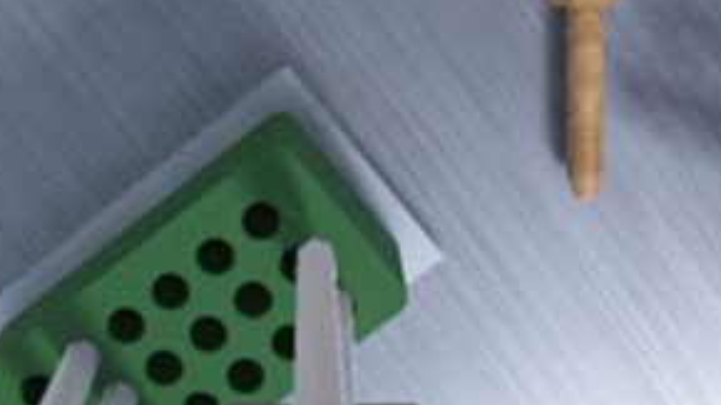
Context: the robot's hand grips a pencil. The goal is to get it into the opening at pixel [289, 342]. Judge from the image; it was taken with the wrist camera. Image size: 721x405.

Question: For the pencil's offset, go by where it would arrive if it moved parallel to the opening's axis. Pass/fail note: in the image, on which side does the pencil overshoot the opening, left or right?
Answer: Right
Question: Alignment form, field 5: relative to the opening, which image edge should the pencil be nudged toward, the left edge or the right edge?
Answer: Left edge
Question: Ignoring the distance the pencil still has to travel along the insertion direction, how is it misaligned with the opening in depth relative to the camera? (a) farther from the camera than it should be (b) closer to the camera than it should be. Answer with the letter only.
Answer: b
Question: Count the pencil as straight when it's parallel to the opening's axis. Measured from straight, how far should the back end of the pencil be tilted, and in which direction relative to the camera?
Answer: 3.2°, away from the camera
